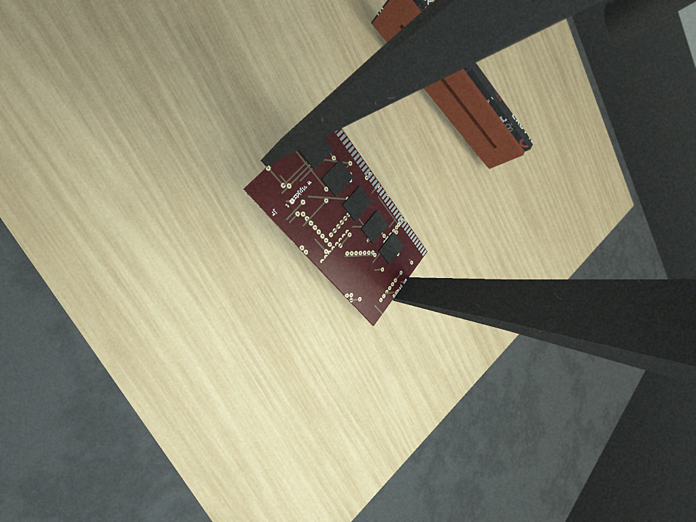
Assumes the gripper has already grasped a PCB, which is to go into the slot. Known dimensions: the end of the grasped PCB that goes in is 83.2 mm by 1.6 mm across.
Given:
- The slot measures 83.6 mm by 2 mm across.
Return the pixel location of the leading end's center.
(383, 189)
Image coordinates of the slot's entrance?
(451, 91)
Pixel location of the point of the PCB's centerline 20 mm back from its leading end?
(357, 219)
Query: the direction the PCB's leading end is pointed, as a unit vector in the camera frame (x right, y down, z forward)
[0.60, -0.74, 0.32]
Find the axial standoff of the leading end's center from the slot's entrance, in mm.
77
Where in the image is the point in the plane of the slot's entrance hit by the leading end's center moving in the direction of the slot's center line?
(451, 91)
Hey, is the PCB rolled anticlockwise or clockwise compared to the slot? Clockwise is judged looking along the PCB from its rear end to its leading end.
Clockwise
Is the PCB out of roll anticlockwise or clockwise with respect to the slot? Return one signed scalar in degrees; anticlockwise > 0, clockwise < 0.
-10
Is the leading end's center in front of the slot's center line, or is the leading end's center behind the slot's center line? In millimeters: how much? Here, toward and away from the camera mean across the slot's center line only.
0 mm
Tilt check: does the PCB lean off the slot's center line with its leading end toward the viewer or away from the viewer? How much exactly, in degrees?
3 degrees toward
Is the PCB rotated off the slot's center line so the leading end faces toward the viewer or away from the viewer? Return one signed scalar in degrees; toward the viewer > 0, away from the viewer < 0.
3
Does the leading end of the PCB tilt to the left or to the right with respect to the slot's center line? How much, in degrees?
5 degrees right
